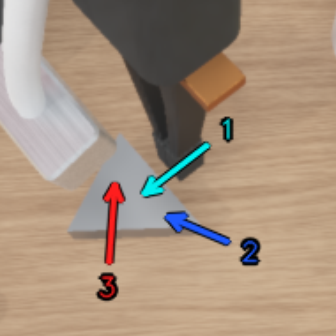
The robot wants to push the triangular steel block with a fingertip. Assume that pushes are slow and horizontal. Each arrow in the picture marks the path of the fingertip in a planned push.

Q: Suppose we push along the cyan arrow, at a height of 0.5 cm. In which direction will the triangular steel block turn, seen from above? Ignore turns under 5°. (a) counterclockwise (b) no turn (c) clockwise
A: b
